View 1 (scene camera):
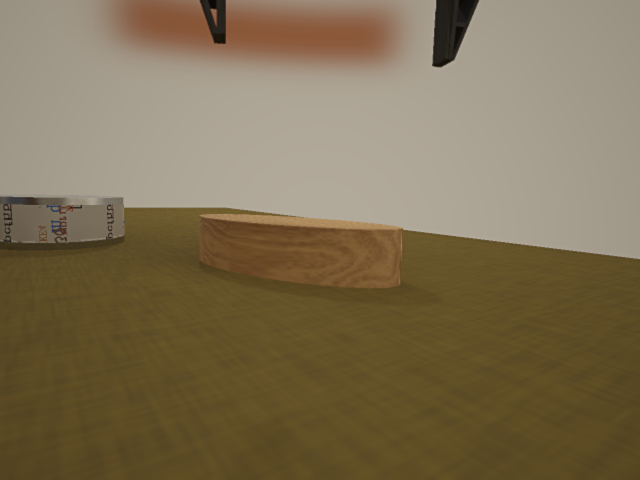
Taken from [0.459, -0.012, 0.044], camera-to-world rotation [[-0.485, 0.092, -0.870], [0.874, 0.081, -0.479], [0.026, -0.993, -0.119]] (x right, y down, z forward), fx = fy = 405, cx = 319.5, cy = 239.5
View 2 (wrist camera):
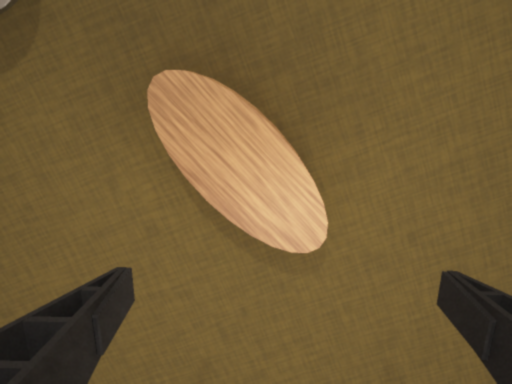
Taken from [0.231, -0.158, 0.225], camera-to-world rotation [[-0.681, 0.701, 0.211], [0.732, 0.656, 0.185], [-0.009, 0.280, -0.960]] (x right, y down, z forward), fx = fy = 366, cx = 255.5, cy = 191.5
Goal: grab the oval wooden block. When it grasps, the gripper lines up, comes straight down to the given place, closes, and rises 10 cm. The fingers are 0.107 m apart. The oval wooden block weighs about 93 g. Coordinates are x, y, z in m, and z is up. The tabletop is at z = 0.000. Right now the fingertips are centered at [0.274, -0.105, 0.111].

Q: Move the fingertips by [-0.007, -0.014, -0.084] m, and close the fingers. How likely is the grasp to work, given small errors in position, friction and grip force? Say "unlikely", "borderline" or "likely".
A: borderline

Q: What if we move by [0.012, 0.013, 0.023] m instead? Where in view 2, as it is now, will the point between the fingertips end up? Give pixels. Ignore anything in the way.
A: [294, 374]

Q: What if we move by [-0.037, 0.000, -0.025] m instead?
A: [347, 191]
